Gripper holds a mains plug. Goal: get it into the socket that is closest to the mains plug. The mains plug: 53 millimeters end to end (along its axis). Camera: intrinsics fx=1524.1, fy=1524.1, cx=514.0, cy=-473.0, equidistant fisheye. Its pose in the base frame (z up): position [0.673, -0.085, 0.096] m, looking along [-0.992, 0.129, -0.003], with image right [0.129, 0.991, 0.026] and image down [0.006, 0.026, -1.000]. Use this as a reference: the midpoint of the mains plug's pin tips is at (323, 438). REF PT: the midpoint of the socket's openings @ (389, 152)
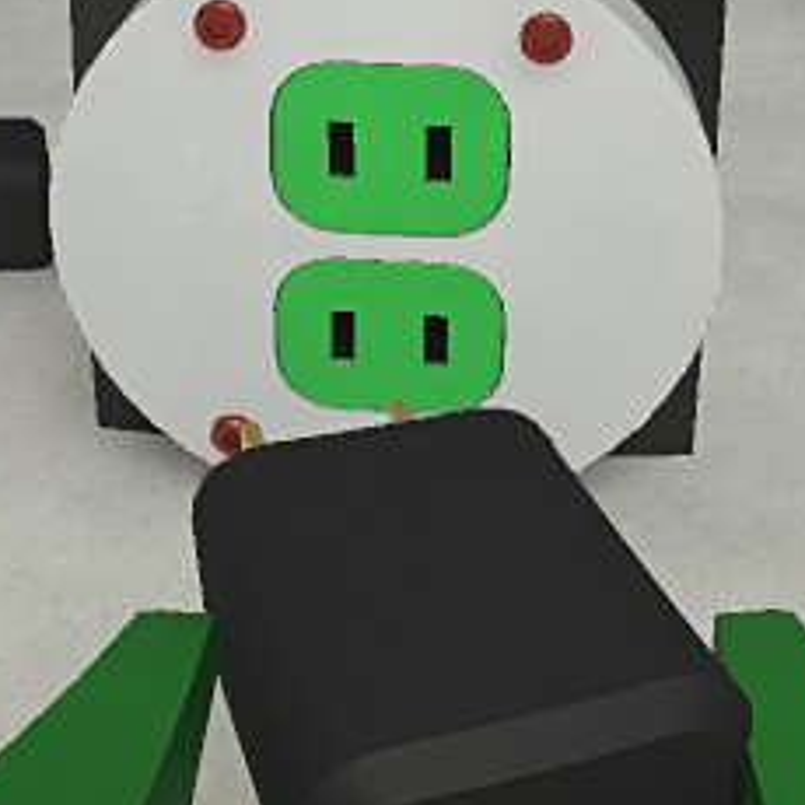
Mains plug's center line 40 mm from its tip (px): (477, 746)
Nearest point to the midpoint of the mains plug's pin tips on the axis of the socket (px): (327, 485)
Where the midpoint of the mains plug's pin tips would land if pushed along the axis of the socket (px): (388, 116)
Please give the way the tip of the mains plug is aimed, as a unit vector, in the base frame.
[-0.98, -0.22, -0.01]
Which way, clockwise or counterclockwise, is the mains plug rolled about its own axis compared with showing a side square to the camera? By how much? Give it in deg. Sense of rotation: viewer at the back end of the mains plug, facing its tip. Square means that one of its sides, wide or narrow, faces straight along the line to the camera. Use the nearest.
Clockwise, 16 degrees
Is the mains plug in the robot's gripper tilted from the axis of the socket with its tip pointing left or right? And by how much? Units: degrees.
Left, 19 degrees
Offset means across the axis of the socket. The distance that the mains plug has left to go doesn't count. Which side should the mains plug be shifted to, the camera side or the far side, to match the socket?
The far side, 5.1 mm.
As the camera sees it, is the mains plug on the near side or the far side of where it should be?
the near side
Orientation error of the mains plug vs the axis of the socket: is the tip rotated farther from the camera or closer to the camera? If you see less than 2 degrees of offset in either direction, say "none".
Farther
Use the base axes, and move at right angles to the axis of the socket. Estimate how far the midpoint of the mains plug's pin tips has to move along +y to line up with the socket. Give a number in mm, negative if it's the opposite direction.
0.2
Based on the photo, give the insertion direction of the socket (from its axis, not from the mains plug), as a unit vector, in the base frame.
[-0.99, 0.12, 0.00]
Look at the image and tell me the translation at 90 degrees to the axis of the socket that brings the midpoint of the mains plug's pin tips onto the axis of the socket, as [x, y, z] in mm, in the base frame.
[0.0, 0.2, -5.2]
